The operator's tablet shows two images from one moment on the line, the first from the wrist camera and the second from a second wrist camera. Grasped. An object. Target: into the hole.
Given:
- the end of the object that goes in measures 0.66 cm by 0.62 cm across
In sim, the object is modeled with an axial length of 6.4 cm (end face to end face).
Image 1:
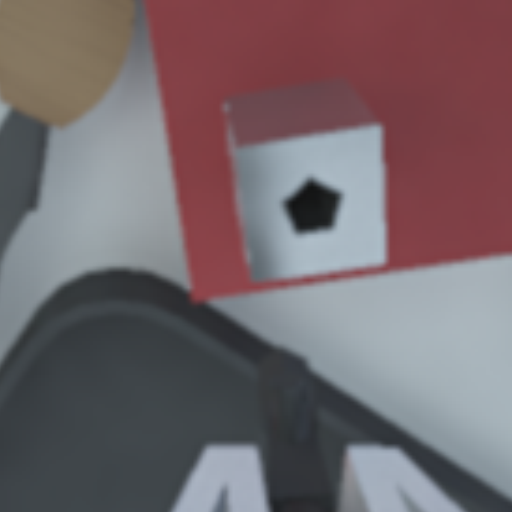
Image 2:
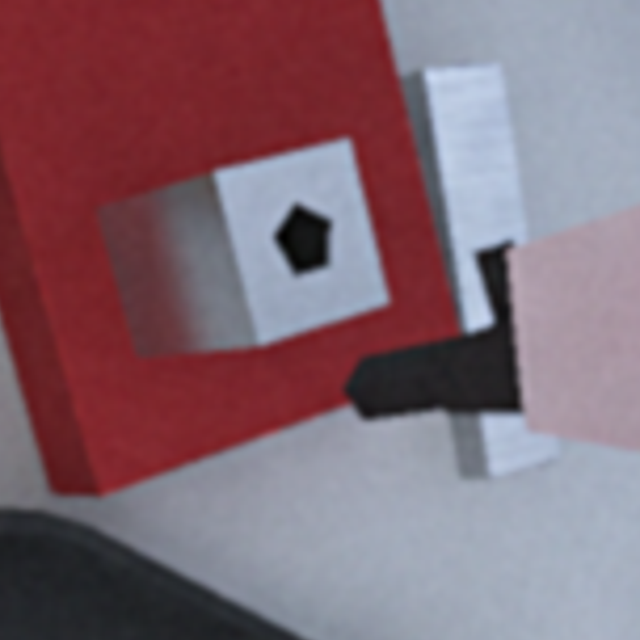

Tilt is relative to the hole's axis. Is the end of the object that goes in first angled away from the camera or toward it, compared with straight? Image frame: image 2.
away
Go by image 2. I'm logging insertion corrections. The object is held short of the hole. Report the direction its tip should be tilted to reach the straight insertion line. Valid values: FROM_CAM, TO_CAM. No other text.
TO_CAM
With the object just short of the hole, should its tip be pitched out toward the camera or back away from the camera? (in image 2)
Out toward the camera
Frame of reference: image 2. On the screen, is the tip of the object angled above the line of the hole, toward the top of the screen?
No
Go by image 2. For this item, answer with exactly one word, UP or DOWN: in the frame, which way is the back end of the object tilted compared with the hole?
UP
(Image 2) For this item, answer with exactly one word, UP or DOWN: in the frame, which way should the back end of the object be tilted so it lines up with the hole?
DOWN
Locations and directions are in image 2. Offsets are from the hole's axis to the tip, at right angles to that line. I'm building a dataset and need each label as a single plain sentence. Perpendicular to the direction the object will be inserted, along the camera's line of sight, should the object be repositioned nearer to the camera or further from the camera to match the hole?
It should be repositioned further from the camera.
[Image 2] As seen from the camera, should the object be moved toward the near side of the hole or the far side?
far
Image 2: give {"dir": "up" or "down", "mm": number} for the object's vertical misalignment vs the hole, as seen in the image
{"dir": "down", "mm": 16.3}
